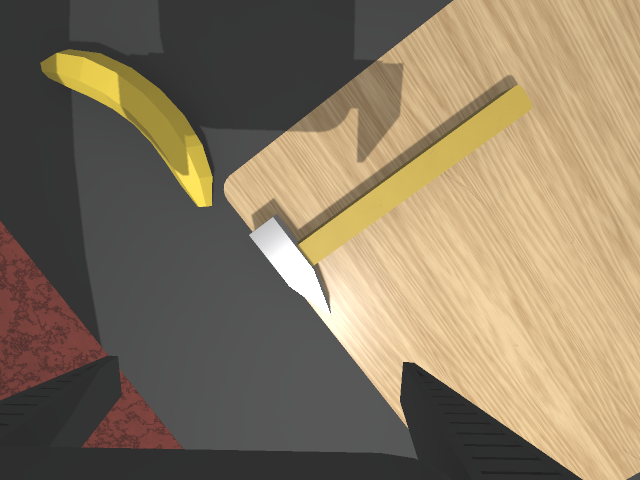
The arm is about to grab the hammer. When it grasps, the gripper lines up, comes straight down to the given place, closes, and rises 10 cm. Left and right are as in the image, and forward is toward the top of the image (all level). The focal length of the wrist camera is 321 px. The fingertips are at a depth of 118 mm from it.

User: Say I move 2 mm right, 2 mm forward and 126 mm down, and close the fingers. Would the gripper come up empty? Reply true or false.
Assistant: true
